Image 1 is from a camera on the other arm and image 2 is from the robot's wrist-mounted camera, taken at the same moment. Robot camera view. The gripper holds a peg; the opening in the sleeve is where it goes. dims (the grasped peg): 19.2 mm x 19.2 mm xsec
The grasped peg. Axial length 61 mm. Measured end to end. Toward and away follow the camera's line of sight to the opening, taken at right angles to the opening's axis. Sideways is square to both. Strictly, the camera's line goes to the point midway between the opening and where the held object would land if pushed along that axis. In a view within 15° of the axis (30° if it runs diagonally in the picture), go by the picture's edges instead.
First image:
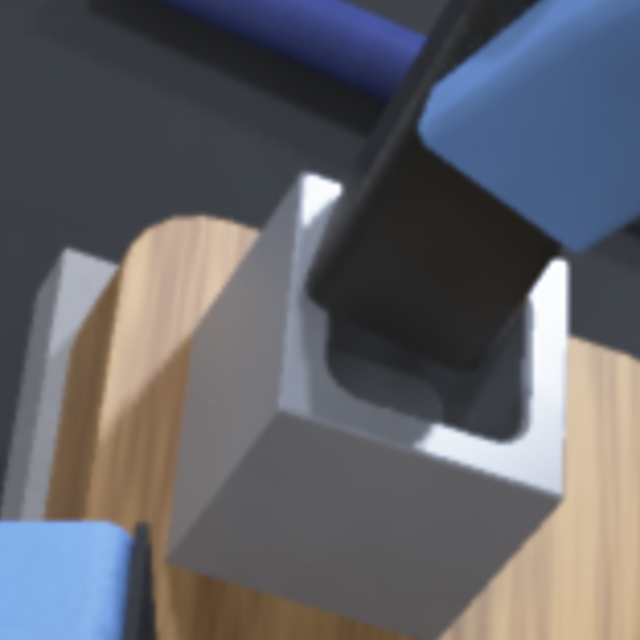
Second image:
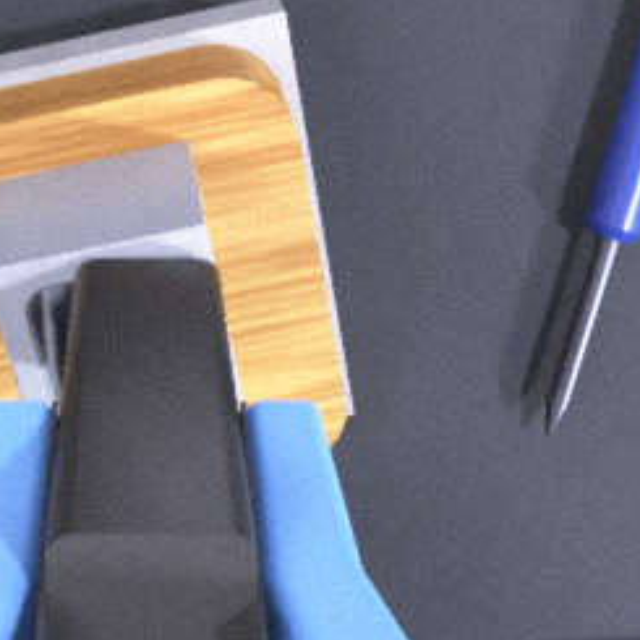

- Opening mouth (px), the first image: (432, 331)
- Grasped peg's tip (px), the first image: (413, 269)
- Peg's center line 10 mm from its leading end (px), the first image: (450, 210)
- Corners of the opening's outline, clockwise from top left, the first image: (342, 218), (529, 282), (524, 447), (328, 383)
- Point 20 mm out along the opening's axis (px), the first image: (524, 214)
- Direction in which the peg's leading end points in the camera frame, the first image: [-0.36, 0.59, 0.72]
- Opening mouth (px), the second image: (117, 344)
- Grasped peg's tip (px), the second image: (147, 325)
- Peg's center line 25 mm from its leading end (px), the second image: (148, 421)
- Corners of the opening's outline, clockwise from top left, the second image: (24, 294), (177, 262), (207, 392), (61, 421)
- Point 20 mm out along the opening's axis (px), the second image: (122, 428)
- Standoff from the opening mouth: 3 mm
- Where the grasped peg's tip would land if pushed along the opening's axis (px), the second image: (146, 315)
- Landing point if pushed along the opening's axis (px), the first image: (402, 283)
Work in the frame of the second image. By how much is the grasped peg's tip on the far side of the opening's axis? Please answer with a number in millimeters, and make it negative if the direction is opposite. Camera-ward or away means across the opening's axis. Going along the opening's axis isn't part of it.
-4
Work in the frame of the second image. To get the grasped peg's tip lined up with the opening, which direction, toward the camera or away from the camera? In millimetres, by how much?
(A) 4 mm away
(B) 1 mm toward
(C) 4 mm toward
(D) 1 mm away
A
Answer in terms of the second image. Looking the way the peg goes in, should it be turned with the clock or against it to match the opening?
Against it
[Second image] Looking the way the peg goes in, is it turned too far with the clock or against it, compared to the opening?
With it
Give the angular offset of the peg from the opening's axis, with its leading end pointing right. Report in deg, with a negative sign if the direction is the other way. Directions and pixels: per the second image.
2
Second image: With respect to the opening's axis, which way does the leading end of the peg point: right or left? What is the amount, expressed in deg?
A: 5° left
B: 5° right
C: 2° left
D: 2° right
D
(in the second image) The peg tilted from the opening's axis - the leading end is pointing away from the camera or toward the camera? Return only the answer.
Away
